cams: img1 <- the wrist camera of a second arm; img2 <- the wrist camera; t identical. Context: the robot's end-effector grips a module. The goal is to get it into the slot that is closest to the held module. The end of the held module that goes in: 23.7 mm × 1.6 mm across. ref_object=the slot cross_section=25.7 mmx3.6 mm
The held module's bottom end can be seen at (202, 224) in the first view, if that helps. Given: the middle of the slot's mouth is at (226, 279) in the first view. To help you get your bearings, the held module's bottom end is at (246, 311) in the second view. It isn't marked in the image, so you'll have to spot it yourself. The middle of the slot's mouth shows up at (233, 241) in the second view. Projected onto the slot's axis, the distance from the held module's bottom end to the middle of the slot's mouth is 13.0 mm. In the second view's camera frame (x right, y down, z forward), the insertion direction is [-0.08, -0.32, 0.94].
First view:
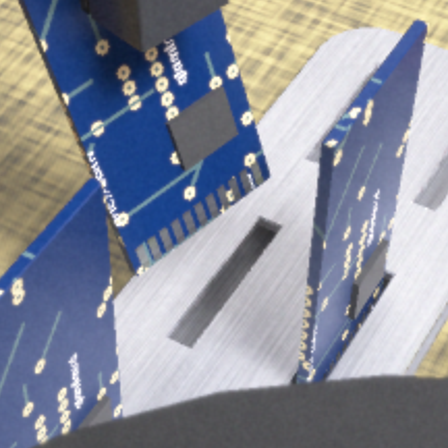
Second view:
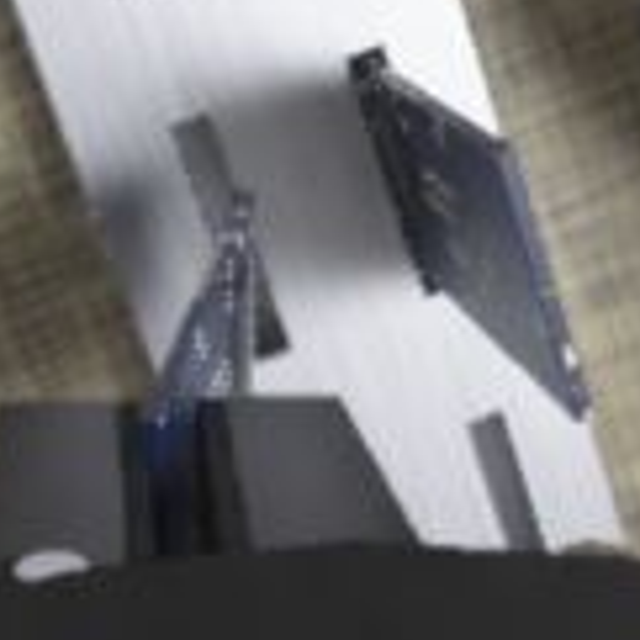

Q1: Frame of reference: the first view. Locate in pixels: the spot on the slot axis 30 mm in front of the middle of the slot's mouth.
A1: (231, 121)
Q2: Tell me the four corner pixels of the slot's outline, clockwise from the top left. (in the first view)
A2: (259, 217), (280, 226), (191, 346), (168, 336)
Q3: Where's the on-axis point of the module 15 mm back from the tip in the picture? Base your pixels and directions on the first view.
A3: (170, 132)
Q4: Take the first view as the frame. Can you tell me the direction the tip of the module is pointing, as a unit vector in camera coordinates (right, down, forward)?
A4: [0.28, 0.72, 0.64]
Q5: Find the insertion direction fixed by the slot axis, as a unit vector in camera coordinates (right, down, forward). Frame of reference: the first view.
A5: [0.01, 0.62, 0.78]
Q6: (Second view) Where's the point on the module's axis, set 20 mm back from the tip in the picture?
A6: (215, 397)
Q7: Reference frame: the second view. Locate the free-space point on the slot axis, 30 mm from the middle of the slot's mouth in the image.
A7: (293, 322)
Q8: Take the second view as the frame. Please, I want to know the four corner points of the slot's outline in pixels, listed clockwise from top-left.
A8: (172, 127), (207, 114), (291, 350), (257, 363)
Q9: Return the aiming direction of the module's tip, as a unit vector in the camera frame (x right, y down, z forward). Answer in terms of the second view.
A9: [0.22, -0.42, 0.88]
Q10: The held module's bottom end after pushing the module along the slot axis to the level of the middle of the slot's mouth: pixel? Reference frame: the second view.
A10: (222, 277)
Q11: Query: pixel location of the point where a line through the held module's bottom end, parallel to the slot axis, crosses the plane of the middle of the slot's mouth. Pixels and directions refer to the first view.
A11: (202, 287)
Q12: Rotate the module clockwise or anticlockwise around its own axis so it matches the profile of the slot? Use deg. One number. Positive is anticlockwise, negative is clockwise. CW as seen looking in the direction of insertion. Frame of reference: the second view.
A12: +19
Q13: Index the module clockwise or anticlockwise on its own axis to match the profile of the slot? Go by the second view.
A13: Anticlockwise
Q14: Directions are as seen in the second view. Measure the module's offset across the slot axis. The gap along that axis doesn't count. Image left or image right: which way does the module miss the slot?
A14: Image left
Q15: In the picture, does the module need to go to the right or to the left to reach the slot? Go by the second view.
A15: It needs to go to the right.
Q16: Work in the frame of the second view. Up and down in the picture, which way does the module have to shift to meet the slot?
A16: Up
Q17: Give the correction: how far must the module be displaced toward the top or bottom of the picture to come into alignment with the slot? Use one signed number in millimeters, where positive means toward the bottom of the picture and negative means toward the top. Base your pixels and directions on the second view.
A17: -3.7 mm
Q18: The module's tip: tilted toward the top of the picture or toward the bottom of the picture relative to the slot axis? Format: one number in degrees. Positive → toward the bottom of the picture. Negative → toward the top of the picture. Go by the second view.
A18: -7
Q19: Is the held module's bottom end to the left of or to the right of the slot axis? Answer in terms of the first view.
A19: Left
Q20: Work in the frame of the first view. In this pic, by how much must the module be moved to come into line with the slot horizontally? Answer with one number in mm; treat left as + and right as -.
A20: -3.4 mm
